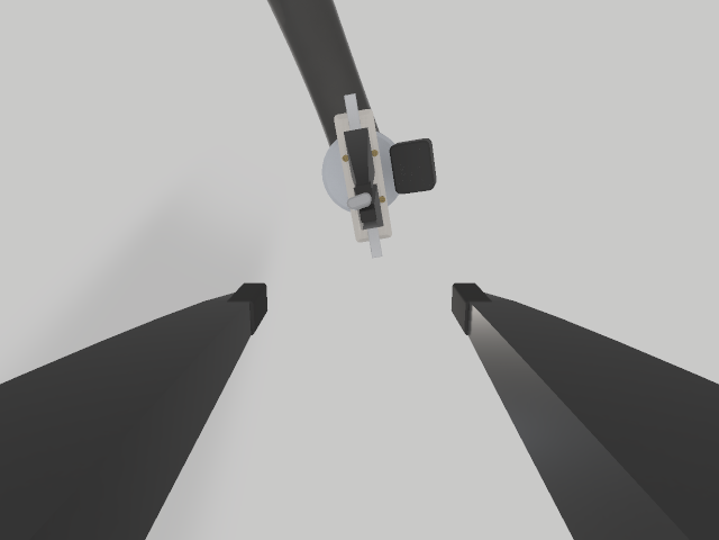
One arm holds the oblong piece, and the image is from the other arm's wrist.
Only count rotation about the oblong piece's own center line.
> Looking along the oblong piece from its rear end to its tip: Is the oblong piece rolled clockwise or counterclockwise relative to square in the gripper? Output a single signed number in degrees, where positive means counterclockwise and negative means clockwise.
-9
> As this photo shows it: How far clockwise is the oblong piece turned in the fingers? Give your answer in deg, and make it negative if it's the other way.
-9
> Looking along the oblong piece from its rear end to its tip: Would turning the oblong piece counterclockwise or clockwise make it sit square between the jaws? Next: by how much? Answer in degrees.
Counterclockwise, 9°
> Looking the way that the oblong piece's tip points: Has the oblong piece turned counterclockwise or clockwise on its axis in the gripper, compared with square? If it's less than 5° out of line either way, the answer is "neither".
Clockwise
